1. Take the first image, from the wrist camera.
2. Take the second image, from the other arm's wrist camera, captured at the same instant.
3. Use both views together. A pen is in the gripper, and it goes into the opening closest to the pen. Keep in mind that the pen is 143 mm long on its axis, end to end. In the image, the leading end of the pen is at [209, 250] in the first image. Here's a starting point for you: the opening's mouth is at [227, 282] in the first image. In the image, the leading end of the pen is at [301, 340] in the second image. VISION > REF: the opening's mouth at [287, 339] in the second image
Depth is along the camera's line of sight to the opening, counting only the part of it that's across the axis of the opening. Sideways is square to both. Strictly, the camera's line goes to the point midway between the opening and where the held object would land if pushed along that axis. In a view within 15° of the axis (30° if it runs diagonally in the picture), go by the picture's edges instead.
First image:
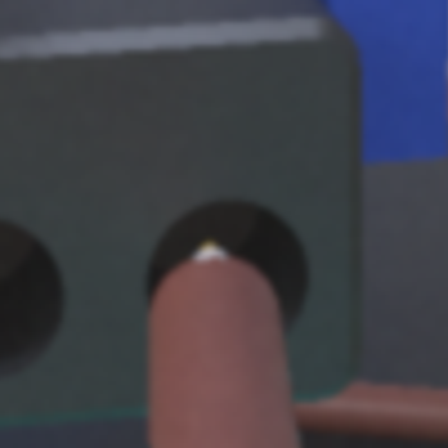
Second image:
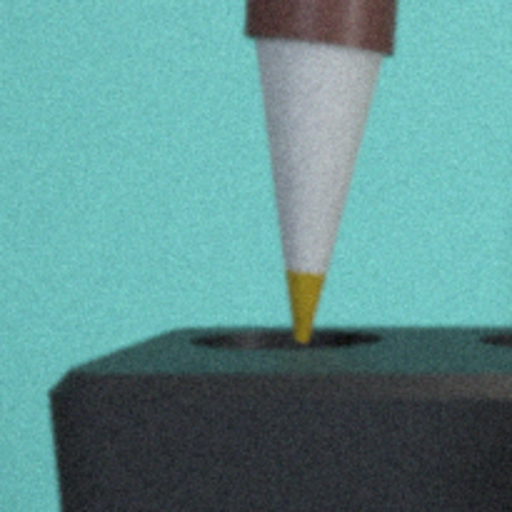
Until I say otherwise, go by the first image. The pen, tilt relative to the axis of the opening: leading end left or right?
Right

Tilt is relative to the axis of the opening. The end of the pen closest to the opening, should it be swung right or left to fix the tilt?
It should be swung left.
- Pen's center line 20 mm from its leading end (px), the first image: [215, 325]
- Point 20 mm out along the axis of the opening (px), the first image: [265, 358]
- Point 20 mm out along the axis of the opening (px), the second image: [271, 33]
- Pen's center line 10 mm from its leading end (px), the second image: [310, 189]
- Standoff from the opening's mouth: 0.2 mm
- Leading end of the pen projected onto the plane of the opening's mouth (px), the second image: [301, 343]
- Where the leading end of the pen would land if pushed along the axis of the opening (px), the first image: [209, 250]

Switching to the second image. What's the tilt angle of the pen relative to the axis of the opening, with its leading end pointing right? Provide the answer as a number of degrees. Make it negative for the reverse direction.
-6

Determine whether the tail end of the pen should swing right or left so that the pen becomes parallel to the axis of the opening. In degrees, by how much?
6° left

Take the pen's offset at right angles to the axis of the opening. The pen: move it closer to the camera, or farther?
Farther
